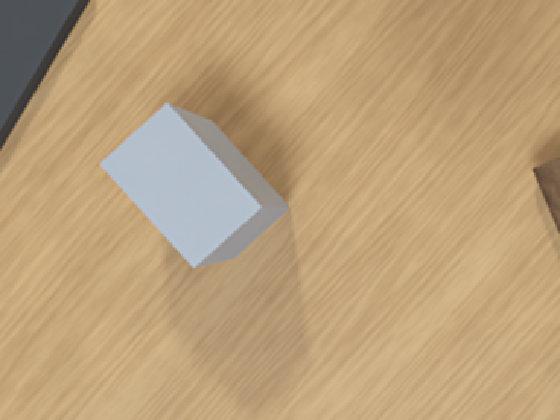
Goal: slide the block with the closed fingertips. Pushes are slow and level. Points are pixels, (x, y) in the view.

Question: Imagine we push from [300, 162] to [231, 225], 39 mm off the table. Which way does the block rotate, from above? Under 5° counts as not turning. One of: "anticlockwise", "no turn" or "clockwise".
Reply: clockwise
